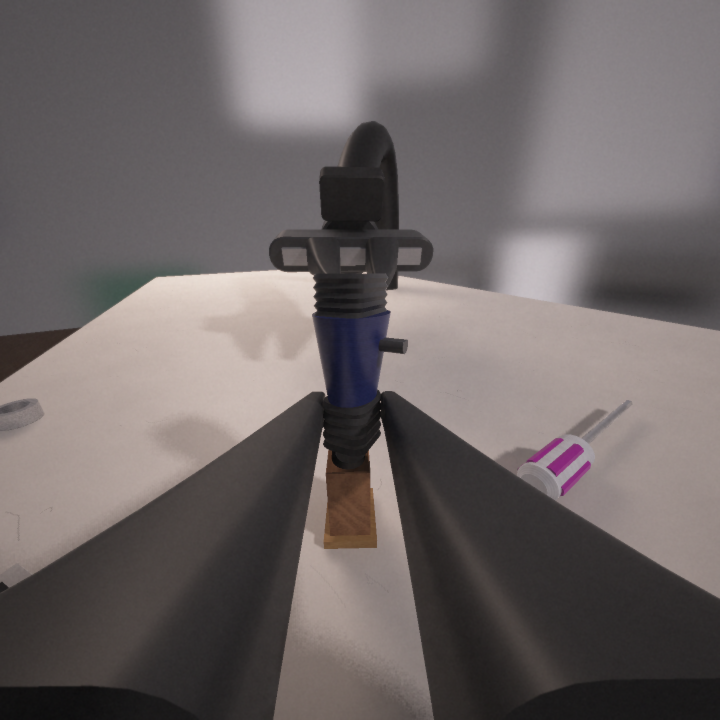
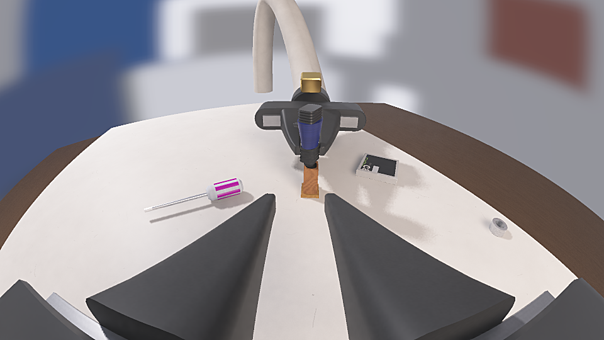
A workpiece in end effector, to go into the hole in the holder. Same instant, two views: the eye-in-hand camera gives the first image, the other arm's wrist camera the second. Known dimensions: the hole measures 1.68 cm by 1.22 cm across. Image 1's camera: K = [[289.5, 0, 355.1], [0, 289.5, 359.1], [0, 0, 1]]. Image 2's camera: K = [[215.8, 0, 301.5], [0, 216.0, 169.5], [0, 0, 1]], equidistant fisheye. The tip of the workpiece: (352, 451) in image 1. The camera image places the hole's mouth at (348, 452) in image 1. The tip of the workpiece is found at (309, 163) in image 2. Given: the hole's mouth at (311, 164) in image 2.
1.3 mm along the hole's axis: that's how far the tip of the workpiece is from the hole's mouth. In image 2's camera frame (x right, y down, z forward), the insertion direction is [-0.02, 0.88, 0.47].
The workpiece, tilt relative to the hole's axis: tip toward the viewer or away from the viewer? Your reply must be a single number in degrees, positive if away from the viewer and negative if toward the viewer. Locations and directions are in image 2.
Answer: 6.2
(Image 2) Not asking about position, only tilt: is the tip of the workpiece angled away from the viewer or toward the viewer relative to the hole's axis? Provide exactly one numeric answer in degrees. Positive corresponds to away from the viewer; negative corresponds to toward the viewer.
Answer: 6.2
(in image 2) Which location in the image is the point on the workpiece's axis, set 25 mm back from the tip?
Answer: (310, 142)
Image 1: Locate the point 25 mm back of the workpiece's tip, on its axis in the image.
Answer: (352, 387)
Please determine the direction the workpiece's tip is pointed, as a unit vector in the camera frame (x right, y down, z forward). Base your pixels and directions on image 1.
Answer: [0.00, 0.96, 0.28]
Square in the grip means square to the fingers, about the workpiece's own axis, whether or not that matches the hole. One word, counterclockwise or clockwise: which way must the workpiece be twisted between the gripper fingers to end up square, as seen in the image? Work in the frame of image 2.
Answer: counterclockwise
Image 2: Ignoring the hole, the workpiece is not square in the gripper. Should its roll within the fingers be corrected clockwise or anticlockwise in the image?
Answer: Anticlockwise
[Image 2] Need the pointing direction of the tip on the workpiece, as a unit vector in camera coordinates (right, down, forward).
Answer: [0.00, 0.83, 0.56]
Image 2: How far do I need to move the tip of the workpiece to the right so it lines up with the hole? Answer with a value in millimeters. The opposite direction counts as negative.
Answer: 1.7
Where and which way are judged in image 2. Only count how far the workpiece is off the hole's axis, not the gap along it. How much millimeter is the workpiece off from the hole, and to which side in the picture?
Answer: 1.7 mm to the left
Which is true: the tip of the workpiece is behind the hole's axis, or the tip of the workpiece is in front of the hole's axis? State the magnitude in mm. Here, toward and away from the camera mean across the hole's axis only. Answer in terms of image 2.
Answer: 1.0 mm behind
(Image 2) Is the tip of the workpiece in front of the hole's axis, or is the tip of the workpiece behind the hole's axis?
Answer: Behind
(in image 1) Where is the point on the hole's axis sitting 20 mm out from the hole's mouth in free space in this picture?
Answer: (346, 405)
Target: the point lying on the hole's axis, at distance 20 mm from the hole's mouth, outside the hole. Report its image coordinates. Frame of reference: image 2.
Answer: (312, 147)
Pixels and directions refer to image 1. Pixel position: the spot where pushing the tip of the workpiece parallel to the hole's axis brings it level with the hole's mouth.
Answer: (353, 454)
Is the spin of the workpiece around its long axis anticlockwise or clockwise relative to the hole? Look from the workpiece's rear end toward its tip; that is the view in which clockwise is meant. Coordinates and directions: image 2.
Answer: Clockwise
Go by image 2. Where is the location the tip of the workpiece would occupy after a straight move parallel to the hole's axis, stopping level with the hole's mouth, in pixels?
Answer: (309, 164)
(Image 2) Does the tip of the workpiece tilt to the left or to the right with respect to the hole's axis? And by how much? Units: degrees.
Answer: 1.1° right
